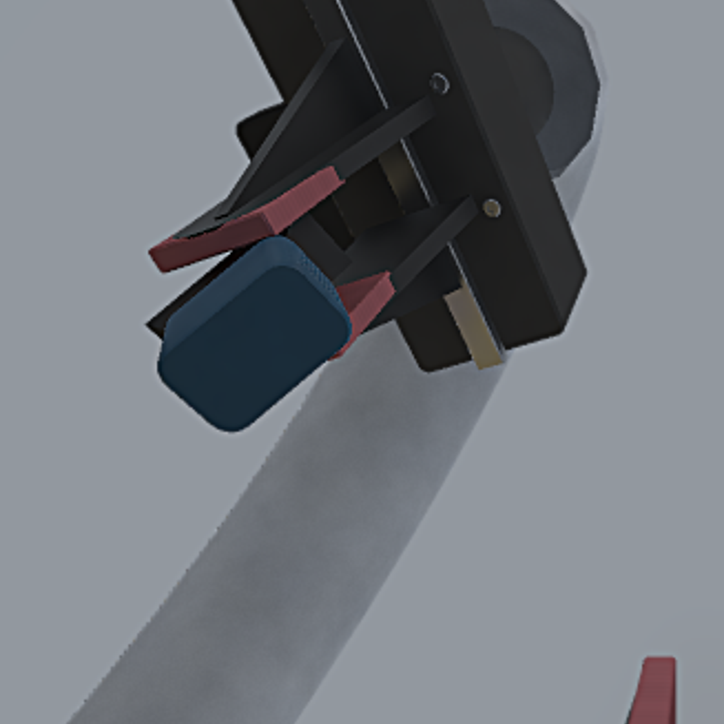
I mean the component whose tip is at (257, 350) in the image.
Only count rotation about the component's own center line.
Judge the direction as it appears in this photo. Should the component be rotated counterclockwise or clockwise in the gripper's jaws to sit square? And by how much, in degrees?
15.7 deg clockwise
